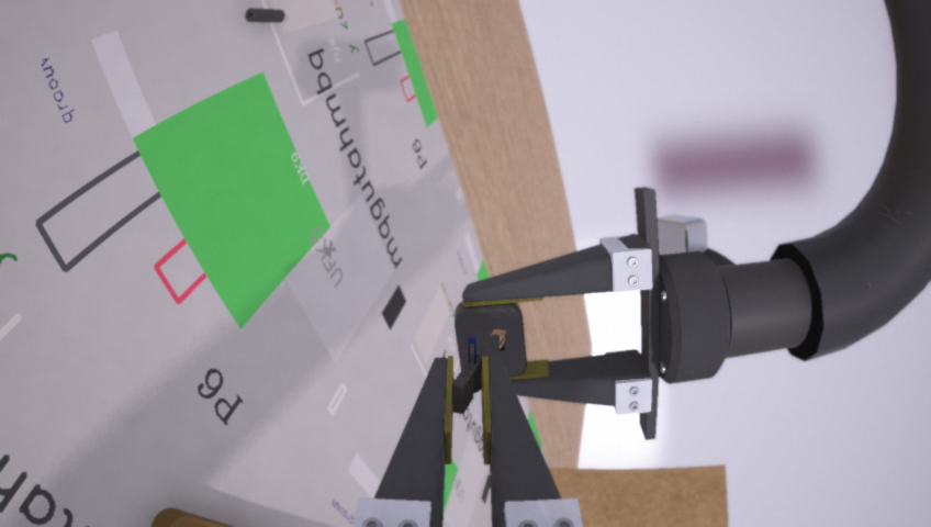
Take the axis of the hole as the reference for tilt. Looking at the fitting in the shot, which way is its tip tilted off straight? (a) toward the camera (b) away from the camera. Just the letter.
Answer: a
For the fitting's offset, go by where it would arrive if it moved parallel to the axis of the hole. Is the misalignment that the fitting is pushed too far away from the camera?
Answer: No
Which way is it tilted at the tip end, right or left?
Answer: right
